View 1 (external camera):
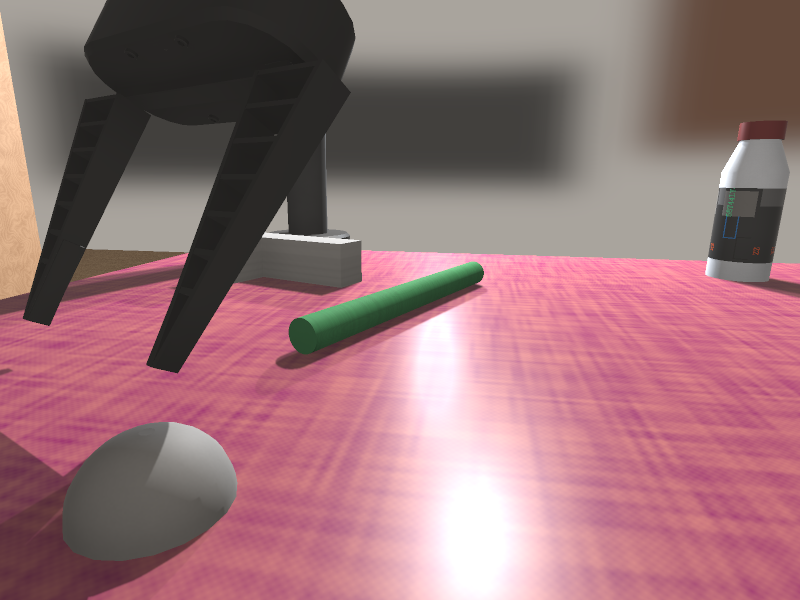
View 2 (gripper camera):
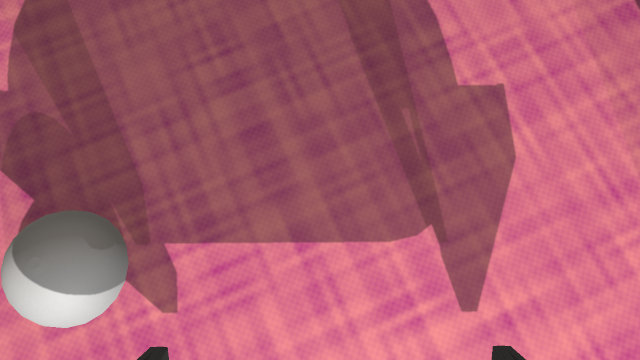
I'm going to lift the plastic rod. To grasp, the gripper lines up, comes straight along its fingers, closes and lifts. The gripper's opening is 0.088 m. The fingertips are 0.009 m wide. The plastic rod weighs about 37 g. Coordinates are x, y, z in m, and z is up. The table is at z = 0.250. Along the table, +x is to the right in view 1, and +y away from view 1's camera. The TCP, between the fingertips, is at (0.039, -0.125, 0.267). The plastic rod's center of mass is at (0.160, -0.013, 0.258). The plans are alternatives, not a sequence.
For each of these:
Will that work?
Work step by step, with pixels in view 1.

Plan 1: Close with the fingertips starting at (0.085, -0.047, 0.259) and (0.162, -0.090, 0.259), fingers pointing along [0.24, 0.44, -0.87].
Open fingertips: (271, 309) and (419, 335)
Their height above the table: 0.009 m
Way in: clear.
The fingers overlap it by 0.012 m from their tips.
Width at the pads: 0.016 m
Once gripped, the pads press on it about 5° from head-on.
Weight: about 37 g
Center of mass: (410, 296)
The pads can hold that.
Answer: Yes

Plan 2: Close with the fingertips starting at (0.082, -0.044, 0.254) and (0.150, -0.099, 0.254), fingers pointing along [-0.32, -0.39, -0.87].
Open fingertips: (268, 315) and (391, 352)
Their height above the table: 0.004 m
Way in: clear.
The fingers overlap it by 0.017 m from their tips.
Width at the pads: 0.017 m
Once gripped, the pads press on it about 5° from head-on.
Weight: about 37 g
Center of mass: (410, 296)
The pads can hold that.
Answer: Yes

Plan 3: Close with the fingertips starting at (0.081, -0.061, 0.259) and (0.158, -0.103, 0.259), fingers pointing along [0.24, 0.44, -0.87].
Open fingertips: (256, 316) and (410, 345)
Their height above the table: 0.009 m
Way in: clear.
The fingers overlap it by 0.011 m from their tips.
Width at the pads: 0.016 m
Once gripped, the pads press on it head-on.
Weight: about 37 g
Center of mass: (410, 296)
The pads can hold that.
Answer: Yes

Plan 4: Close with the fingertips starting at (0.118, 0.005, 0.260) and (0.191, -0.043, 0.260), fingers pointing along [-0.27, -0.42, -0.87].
Open fingertips: (342, 287) and (468, 307)
Their height above the table: 0.010 m
Way in: clear.
The fingers overlap it by 0.011 m from their tips.
Width at the pads: 0.016 m
Once gripped, the pads press on it head-on.
Weight: about 37 g
Center of mass: (410, 296)
The pads can hold that.
Answer: Yes

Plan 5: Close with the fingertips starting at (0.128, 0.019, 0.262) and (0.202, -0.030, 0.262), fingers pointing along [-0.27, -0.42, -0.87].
Open fingertips: (361, 279) and (484, 297)
Their height above the table: 0.012 m
Way in: clear.
The fingers overlap it by 0.008 m from their tips.
Width at the pads: 0.016 m
Once gripped, the pads press on it about 15° from head-on.
Weight: about 37 g
Center of mass: (410, 296)
The pads can hold that.
Answer: Yes
